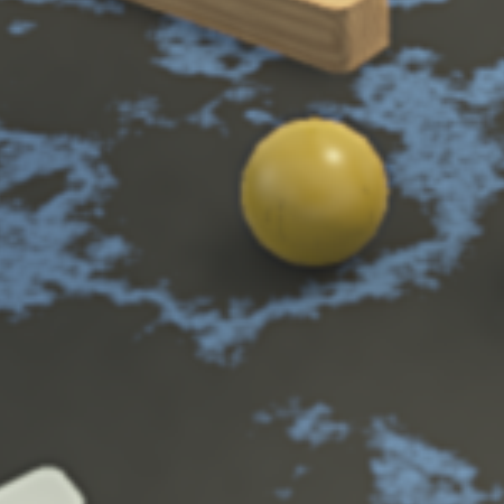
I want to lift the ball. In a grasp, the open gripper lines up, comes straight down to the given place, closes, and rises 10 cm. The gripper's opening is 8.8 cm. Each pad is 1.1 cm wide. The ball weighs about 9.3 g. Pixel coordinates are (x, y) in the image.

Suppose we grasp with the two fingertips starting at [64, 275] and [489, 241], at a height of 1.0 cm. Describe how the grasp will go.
A finger catches its edge, and pushes it aside.
